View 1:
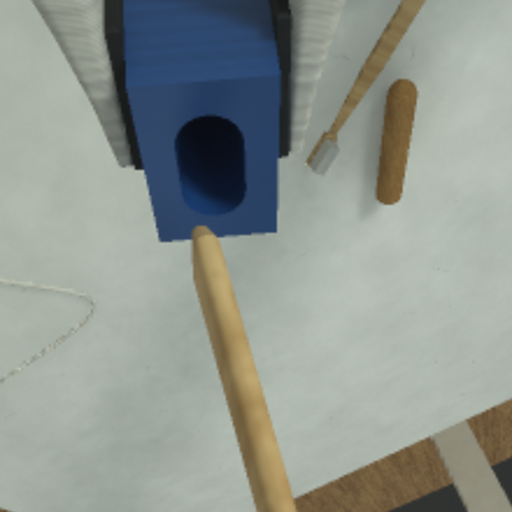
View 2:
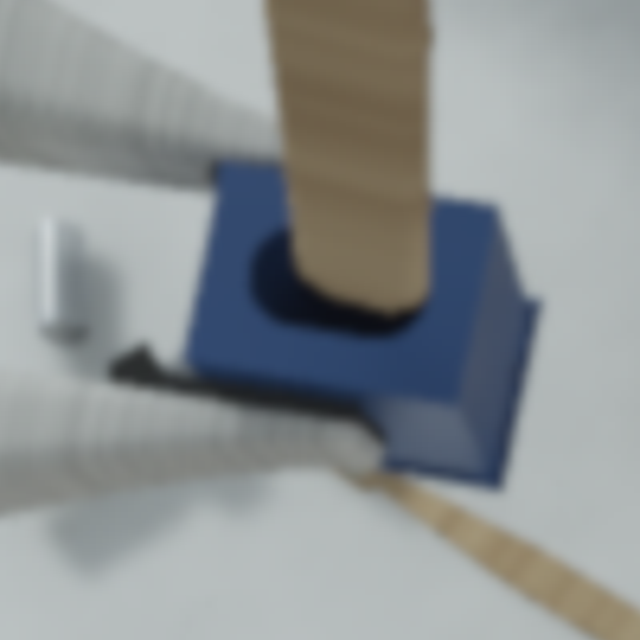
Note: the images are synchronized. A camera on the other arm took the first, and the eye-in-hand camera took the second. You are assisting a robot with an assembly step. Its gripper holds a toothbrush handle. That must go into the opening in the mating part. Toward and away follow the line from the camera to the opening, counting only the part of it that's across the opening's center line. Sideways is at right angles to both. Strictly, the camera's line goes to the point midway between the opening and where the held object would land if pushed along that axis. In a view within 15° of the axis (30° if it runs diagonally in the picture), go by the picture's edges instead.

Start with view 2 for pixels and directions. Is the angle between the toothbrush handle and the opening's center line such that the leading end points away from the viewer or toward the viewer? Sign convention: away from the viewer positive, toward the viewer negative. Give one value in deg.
-2.2
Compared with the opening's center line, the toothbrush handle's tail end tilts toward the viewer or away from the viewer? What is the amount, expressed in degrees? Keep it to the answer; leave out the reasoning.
away, 2.2°
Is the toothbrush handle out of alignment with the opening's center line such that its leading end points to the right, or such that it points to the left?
left
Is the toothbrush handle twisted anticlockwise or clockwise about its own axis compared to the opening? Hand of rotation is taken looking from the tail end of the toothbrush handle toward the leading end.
clockwise
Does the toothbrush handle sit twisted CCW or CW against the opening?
It sits twisted 3.7° CW.
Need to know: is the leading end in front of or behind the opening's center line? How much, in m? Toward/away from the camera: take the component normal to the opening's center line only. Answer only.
in front, 0.006 m
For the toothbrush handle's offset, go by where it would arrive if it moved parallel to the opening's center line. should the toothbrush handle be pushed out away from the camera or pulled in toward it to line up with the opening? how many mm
pushed out away from the camera, 6 mm
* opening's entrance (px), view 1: (212, 169)
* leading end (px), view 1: (200, 241)
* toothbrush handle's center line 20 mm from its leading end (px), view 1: (228, 343)
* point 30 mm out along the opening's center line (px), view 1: (226, 316)
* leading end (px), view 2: (364, 290)
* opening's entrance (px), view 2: (338, 282)
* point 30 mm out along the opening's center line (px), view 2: (275, 180)
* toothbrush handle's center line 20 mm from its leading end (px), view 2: (358, 194)
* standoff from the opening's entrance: 0.010 m
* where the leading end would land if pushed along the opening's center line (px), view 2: (380, 318)
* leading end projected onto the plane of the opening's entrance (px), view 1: (196, 196)
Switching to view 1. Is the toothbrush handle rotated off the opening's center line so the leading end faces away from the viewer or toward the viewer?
toward
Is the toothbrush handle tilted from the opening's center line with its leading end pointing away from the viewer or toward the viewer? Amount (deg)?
toward, 7.0°
